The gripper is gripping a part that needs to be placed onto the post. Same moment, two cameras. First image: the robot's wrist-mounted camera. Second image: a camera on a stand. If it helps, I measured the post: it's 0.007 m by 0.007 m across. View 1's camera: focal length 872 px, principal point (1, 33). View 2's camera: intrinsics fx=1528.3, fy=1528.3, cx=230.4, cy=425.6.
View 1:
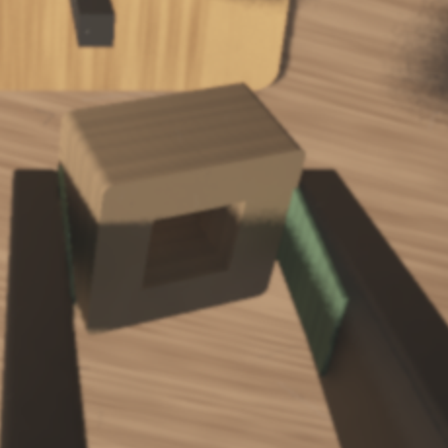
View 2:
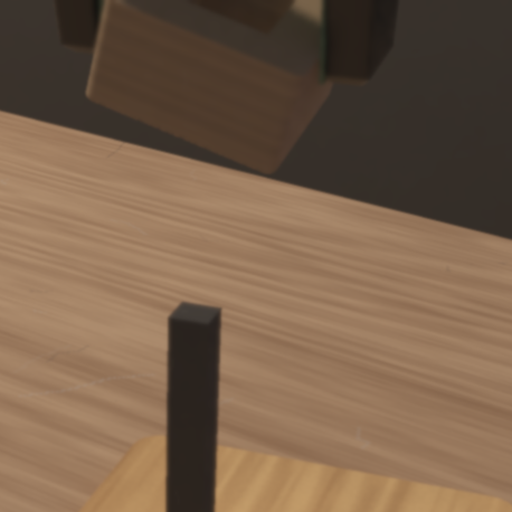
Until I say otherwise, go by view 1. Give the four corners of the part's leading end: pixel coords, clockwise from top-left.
(61, 110), (248, 79), (216, 220), (50, 255)
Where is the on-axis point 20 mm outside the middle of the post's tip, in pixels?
(108, 79)
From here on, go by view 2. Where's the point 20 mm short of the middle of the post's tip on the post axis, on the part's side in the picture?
(197, 196)
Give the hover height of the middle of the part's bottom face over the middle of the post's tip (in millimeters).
39 mm
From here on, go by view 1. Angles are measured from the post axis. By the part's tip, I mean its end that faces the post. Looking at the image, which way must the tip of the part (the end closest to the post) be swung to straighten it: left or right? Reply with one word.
right
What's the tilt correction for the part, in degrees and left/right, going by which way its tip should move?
13° right
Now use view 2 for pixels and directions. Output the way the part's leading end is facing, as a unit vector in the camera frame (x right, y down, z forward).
[-0.24, 0.72, 0.65]
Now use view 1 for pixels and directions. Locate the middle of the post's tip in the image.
(96, 31)
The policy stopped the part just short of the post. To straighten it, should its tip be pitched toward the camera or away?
Its tip should be pitched away from the camera.
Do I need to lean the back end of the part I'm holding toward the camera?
Yes.
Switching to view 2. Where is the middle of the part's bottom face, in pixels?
(212, 94)
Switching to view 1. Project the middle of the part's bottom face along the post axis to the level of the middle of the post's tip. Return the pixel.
(116, 59)
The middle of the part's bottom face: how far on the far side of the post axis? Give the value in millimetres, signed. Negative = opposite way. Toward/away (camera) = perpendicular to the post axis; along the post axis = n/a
7
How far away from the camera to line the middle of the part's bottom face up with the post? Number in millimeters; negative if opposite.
-7
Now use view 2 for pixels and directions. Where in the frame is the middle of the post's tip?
(194, 312)
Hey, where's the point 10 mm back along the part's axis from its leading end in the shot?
(228, 35)
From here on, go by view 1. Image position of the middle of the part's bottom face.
(145, 170)
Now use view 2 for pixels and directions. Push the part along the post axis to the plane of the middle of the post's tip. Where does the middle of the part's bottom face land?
(206, 330)
